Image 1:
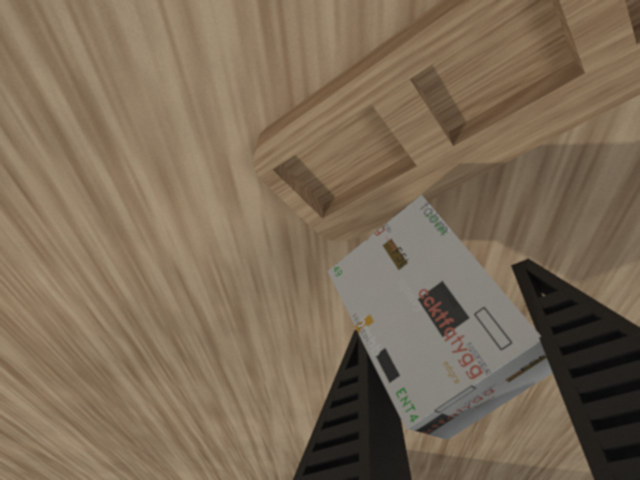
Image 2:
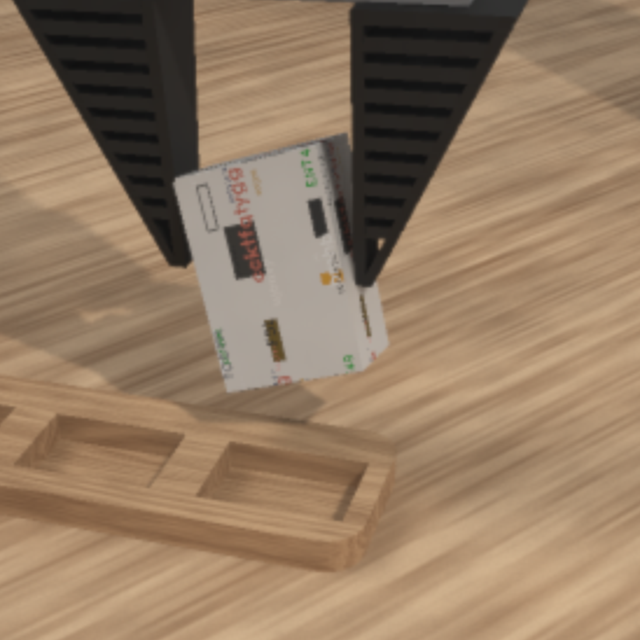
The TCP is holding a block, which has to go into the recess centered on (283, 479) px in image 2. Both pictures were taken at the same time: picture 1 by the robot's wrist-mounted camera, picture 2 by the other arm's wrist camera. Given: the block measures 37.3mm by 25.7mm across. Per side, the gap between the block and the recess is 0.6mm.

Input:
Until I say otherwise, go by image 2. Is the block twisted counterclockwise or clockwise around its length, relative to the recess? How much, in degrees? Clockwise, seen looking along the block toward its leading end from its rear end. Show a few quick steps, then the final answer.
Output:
Across its leading end, its midline runs from (244, 379) to (376, 358)
Matched to the recess, that would run from (244, 379) to (376, 358)
So it's rolled about 0°
Answer: 0°

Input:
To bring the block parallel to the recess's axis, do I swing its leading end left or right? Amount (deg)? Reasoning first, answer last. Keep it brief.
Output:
Leading end at (309, 369)
50 mm back along its center line: (263, 168)
If it were straight, that would be at (309, 176)
The difference has a component of 46.3 px left
At about 4.18 px/mm, that's 46.3 / 4.18 = 11.1 mm
Its rear end leans asin(11.1 / 50) = 13° that way, so its leading end points right
Answer: left, 13°

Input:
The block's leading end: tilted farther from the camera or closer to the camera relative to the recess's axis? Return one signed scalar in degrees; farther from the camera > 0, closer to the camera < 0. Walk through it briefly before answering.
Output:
If it were straight, the block would be seen about 61° from end-on
It's seen about 79° from end-on
Its rear end leans 79 - 61 = 18° farther from the camera, so its leading end points closer to the camera
Answer: -18

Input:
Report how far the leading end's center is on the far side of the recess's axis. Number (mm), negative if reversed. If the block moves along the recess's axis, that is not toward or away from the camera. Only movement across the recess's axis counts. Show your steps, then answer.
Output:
Image 2: leading end at (309, 369), recess at (283, 479)
Image 1: leading end at (392, 250), recess at (344, 167)
Let g be the gap along the axis, d the offset away from image 2's camera, and s the offset to the right in image 2
s ≈ 6.8 mm
In image 2 it looks 28.5 mm out along the axis: 0.83 g + 0.56 d - 0.01 s = 28.5
In image 1 it looks 15.0 mm across the axis (right is positive): 0.78 d - 0.63 s = 15.0
Solving: g = 17.7 mm, d = 24.7 mm
Answer: 24.7
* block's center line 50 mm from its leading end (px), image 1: (481, 384)
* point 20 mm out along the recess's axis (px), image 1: (345, 208)
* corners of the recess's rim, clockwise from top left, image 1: (272, 169), (371, 104), (417, 166), (322, 218)
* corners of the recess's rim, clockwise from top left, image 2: (229, 441), (369, 463), (342, 521), (194, 496)
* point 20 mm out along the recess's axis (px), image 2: (282, 411)
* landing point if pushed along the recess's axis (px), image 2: (308, 428)
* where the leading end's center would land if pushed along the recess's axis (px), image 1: (387, 214)

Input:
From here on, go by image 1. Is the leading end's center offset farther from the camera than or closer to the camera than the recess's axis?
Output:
farther

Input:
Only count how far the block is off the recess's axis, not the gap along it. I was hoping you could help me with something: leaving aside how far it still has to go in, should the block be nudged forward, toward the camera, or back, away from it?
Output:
forward
